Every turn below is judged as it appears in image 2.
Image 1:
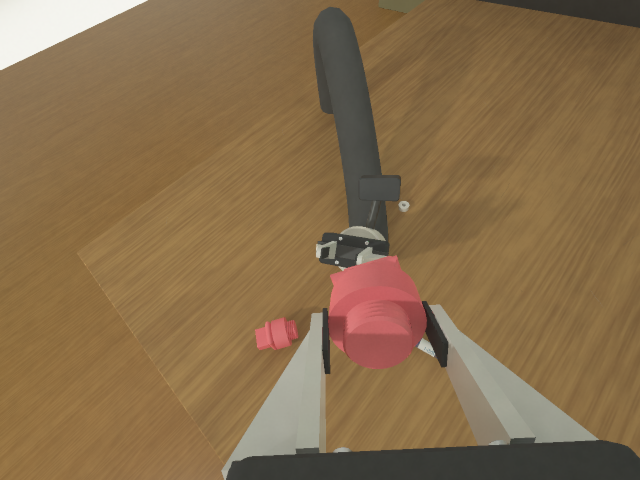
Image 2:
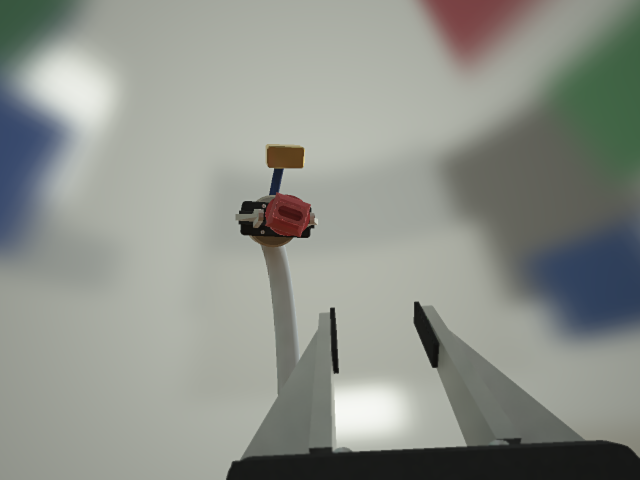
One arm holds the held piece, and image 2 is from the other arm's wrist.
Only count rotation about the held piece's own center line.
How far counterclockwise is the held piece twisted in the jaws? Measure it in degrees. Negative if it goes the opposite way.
-16
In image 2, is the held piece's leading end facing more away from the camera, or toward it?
toward
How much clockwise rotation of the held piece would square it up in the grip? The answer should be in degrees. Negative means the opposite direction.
-16
